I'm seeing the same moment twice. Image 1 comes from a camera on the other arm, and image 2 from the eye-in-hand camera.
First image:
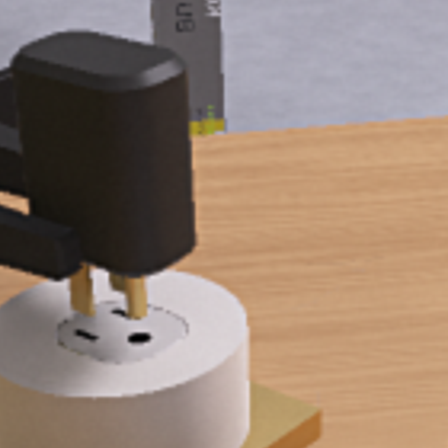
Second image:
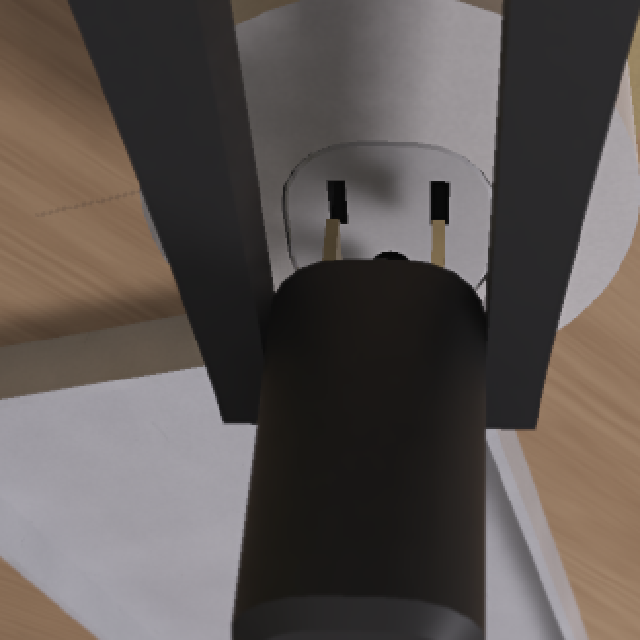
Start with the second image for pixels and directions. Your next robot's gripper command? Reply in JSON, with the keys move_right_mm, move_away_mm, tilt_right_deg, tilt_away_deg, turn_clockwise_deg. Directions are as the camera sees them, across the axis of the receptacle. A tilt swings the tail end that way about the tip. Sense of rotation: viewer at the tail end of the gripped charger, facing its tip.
{"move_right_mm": 0.0, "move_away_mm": 0.0, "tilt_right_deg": 0, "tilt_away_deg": 0, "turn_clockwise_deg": 0}
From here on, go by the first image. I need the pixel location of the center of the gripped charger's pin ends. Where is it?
[119, 308]
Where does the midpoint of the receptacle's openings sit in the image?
[120, 330]
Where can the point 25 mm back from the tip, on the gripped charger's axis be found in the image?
[110, 206]
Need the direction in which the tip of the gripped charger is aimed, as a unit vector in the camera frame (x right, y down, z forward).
[0.07, 0.82, 0.57]
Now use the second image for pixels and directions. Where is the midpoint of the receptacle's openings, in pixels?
[389, 233]
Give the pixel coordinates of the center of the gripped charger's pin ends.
[387, 266]
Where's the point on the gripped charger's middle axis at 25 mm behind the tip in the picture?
[378, 428]
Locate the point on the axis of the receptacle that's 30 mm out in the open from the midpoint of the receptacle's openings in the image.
[378, 423]
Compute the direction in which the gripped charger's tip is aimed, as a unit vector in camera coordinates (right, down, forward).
[0.03, -0.86, 0.52]
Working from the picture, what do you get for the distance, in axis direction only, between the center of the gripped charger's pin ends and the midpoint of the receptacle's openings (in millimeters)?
5.7
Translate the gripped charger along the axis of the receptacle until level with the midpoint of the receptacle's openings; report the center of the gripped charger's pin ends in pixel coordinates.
[389, 233]
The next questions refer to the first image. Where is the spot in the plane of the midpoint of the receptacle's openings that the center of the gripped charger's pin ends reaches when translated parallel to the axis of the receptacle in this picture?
[120, 330]
